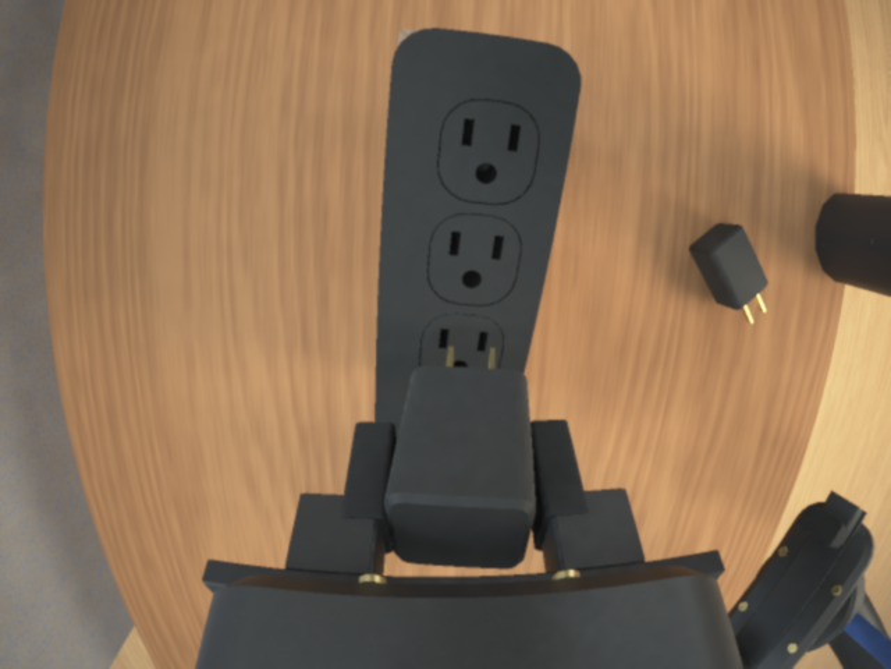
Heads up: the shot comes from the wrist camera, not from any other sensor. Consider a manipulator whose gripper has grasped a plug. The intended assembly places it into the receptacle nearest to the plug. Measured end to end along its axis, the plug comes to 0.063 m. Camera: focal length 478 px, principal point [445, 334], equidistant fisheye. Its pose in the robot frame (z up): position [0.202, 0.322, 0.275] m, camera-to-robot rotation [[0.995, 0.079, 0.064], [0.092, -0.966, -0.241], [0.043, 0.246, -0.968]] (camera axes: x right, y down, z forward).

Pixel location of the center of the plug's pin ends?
[471, 367]
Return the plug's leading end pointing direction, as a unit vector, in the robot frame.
[0.09, 0.35, -0.93]
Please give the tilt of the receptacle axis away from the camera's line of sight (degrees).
34°
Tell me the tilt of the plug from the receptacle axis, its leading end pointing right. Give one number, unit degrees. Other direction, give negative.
6
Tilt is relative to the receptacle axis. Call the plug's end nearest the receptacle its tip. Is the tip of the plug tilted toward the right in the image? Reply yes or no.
yes
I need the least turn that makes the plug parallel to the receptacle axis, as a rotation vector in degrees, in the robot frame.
[-3, 5, 2]
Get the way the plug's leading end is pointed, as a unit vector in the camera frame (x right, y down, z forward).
[0.08, -0.56, 0.82]
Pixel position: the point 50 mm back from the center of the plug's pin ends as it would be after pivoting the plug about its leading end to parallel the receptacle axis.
[482, 489]
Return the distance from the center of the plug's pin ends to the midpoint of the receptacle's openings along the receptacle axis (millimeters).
8.4 mm
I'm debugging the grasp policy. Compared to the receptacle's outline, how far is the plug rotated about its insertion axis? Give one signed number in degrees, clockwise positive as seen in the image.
-6°
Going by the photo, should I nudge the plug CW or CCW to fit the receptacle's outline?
Nudge it 6° CW.
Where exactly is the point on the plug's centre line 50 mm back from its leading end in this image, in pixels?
[462, 495]
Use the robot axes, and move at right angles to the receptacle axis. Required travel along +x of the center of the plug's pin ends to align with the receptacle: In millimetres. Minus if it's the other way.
-2.8
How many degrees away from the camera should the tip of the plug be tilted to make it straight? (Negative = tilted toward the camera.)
2°
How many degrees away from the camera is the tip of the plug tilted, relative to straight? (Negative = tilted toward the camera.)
-2°
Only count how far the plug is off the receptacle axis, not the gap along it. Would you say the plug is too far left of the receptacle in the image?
No
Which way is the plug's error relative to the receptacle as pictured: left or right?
Right
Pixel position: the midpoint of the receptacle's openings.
[461, 353]
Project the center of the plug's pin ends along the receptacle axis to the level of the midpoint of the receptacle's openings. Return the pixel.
[469, 352]
